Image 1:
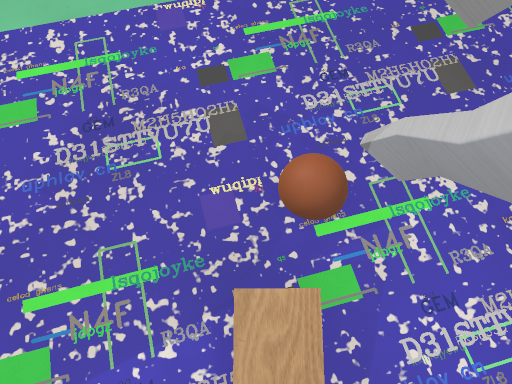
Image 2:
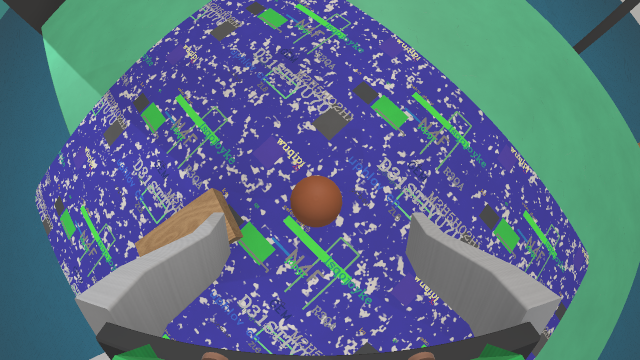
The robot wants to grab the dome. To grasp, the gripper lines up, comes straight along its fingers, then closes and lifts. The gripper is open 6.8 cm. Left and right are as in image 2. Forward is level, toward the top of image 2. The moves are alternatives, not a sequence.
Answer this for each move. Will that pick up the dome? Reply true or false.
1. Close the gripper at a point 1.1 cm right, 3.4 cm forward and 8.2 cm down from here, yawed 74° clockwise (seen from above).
false
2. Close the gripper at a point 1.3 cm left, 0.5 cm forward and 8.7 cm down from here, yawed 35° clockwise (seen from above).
false
